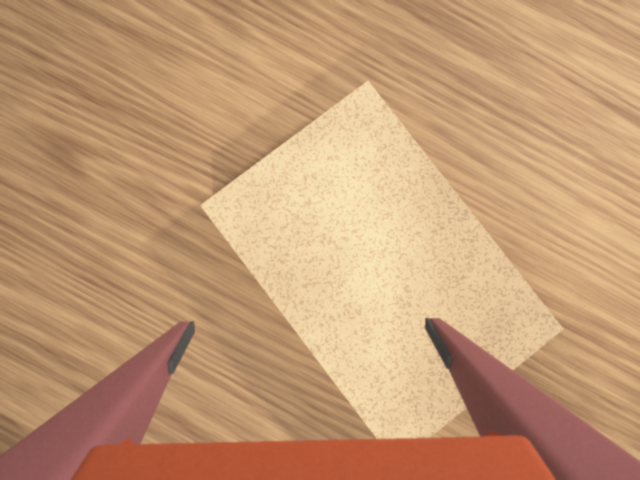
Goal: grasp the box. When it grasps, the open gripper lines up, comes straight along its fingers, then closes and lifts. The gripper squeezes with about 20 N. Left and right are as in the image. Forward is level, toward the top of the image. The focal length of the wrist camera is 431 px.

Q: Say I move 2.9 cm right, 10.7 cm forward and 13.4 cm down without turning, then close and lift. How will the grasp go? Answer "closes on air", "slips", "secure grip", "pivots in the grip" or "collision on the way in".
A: collision on the way in

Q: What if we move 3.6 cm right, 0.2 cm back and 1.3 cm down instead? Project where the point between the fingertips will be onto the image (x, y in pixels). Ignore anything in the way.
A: [406, 325]

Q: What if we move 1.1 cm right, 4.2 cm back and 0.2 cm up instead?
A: [342, 451]

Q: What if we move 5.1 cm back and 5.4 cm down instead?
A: [310, 421]
